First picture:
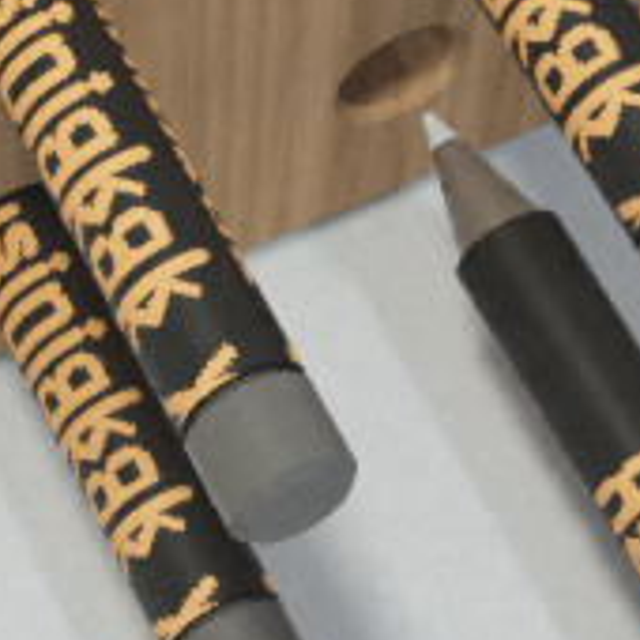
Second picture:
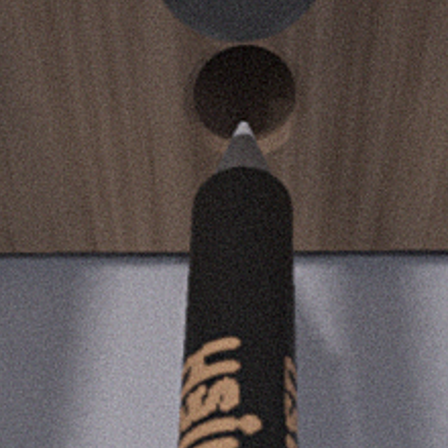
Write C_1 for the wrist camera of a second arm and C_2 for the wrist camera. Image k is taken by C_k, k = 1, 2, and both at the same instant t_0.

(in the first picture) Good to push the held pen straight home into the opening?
Yes. It's lined up and straight, so guide it straight in.
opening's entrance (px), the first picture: (401, 74)
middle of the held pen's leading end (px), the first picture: (427, 115)
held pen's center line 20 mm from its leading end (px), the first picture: (538, 296)
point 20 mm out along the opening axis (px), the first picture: (510, 251)
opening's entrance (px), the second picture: (244, 101)
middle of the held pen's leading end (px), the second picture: (243, 126)
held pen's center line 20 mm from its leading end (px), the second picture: (241, 245)
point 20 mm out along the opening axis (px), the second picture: (242, 214)
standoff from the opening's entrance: 5 mm
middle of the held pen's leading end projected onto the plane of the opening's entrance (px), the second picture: (244, 101)
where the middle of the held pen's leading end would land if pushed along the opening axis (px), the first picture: (401, 74)
